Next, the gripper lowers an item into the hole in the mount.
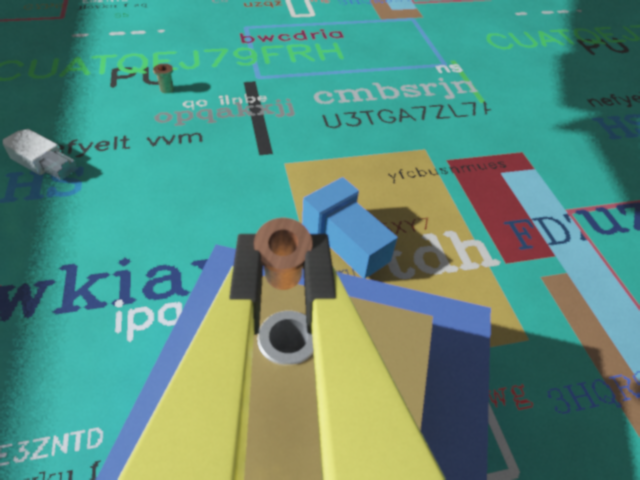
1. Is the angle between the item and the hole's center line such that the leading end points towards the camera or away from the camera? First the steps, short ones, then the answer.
If it were straight, the item would be seen about 37° from end-on
It's seen about 24° from end-on
Its top leans 37 - 24 = 13° towards the camera, so its leading end points away from the camera
=> away
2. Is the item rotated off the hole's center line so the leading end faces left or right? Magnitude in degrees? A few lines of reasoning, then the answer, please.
Leading end at (283, 272)
10 mm back along its center line: (283, 254)
If it were straight, that would be at (283, 246)
The difference has a component of 0.1 px left
At about 4.36 px/mm, that's 0.1 / 4.36 = 0.0 mm
Its top leans asin(0.0 / 10) = 0° that way
=> 0°
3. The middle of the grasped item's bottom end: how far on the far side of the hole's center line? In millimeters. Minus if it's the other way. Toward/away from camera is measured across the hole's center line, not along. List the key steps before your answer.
Leading end at (283, 272), hole at (288, 335)
Gap along the axis ≈ 33.3 mm
Pushed straight in, it lands at (283, 339)
Its miss has a component of 3.7 px towards the camera
Scale that way ≈ 2.97 px/mm
Offset = 3.7 / 2.97 = 1.2 mm
=> -1.2
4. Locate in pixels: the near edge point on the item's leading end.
(283, 290)
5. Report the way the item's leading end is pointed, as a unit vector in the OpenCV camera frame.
[-0.06, 0.46, 0.89]
